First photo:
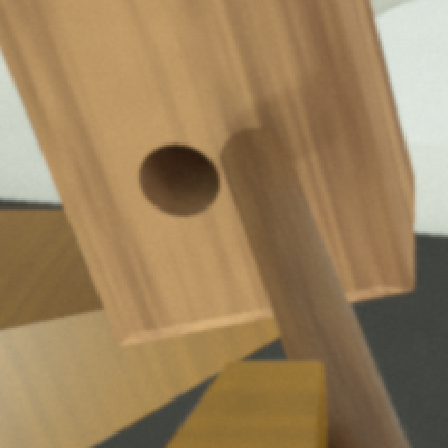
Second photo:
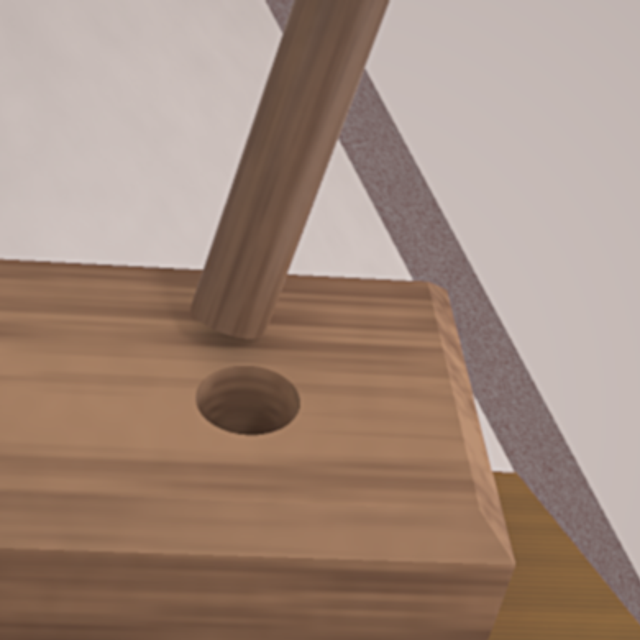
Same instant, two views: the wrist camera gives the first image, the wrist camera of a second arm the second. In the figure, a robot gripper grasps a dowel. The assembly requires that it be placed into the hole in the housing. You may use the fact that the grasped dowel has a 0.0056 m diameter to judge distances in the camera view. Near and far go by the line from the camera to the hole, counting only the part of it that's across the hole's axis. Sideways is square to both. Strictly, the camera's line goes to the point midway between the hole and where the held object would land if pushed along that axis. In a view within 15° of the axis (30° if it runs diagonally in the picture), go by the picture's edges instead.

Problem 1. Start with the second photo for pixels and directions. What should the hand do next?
Swing the dowel's rear end 15° left and 16° toward the camera, pivoting on its tip. Move the dowel 1.8 mm right and 7.0 mm toward the camera. Then push it straight in.
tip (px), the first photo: (252,155)
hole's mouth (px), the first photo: (179,180)
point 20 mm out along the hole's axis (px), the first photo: (135,295)
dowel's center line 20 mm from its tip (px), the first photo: (310,307)
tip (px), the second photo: (228,319)
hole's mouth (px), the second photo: (248,399)
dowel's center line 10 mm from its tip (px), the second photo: (275,185)
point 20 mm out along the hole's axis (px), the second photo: (271,117)
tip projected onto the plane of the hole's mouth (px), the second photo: (227,332)
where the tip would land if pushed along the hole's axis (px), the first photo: (254,149)
